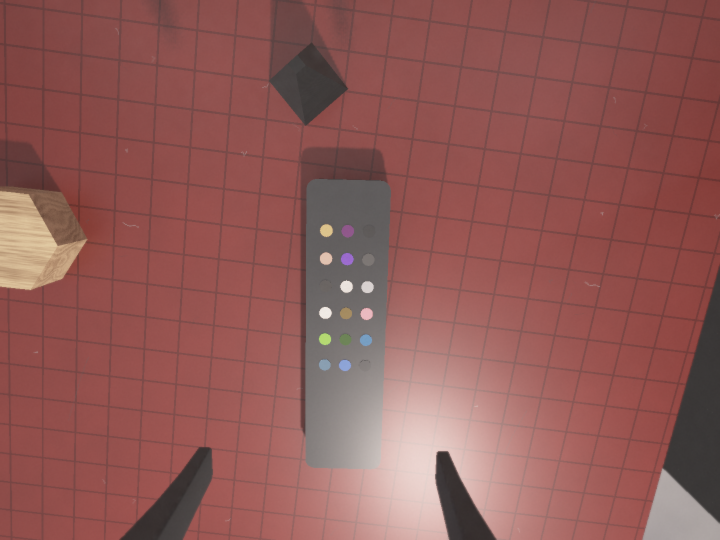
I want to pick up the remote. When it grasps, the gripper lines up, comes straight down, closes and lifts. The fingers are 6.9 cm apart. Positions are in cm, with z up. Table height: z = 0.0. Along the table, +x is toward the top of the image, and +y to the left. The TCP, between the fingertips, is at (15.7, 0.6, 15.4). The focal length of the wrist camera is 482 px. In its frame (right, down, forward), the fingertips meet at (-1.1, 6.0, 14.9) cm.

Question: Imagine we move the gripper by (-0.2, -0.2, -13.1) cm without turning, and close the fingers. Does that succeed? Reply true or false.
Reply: false

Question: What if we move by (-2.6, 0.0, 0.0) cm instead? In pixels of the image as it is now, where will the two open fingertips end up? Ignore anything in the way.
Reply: (217, 535) and (433, 538)

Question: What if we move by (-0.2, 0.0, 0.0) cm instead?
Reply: (212, 466) and (435, 469)
